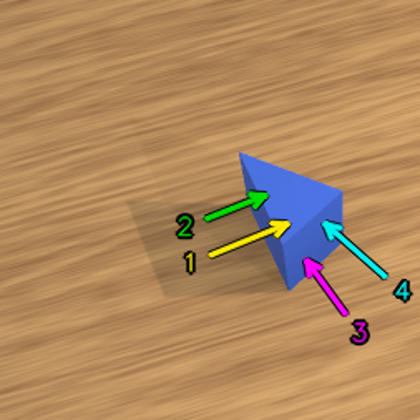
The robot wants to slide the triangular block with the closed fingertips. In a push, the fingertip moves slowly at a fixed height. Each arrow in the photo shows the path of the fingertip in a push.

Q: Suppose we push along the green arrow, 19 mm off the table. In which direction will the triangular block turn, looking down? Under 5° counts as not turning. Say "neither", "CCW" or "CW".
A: CW
